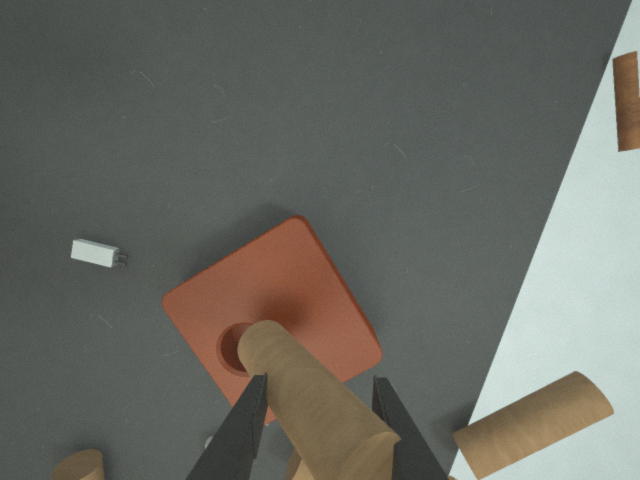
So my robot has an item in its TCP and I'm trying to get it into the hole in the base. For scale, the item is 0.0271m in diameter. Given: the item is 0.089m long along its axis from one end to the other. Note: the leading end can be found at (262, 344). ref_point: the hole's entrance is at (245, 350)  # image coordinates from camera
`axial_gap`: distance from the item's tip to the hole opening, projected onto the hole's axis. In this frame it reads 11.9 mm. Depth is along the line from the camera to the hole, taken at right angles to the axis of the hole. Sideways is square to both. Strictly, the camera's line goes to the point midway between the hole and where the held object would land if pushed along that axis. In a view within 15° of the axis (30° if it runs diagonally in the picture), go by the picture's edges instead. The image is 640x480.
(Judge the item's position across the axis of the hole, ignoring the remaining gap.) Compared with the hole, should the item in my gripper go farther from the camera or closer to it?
It should go farther from the camera.

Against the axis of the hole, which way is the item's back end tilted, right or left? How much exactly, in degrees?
right, 29°

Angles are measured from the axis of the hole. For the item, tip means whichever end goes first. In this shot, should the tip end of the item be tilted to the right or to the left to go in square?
It should be tilted to the right.

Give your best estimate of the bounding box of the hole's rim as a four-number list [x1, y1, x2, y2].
[219, 326, 270, 373]

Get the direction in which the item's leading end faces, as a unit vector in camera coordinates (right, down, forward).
[-0.51, -0.15, 0.85]

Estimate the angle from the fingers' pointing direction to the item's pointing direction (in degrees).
32°

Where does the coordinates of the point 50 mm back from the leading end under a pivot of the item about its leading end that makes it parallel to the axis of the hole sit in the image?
(237, 408)

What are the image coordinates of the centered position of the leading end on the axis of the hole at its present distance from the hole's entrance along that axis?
(239, 361)

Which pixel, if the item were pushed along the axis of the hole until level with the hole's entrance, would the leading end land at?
(266, 334)

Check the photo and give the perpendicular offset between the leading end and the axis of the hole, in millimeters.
15.9 mm
